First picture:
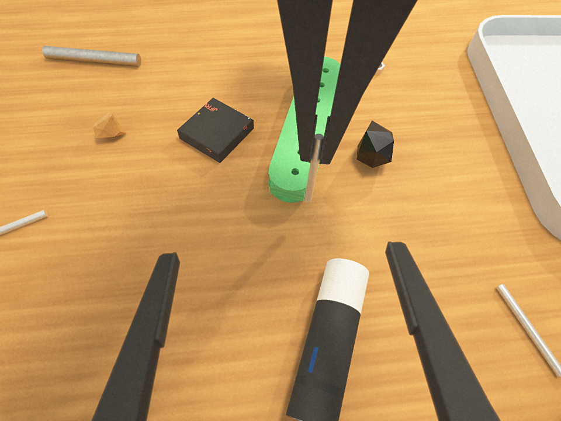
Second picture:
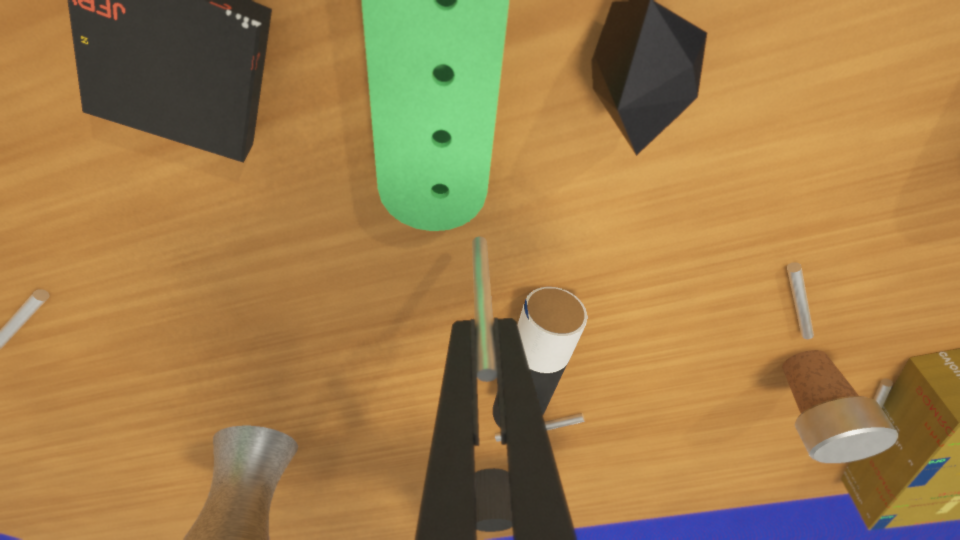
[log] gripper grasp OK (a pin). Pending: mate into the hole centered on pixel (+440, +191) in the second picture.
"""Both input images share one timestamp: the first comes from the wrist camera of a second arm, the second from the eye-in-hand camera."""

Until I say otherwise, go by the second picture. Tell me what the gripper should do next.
Swing the pin's tail end 7° farther from the camera, pivoting on its tip. Shift the pin 10.0 mm left and 16.9 mm closer to the camera. Then slide it straight in.
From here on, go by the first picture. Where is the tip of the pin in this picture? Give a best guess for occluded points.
(307, 199)
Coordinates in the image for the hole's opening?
(295, 171)
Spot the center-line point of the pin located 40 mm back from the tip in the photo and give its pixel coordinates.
(317, 144)
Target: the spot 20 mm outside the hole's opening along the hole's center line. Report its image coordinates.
(297, 148)
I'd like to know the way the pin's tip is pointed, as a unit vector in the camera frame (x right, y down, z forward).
[-0.05, 0.59, 0.80]
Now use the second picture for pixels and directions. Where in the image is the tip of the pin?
(479, 242)
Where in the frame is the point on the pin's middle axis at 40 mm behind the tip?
(486, 356)
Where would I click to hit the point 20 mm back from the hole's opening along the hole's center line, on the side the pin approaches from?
(437, 247)
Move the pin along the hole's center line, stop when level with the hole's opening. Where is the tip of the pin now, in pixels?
(479, 241)
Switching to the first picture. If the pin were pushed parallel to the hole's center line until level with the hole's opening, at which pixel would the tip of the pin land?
(307, 200)
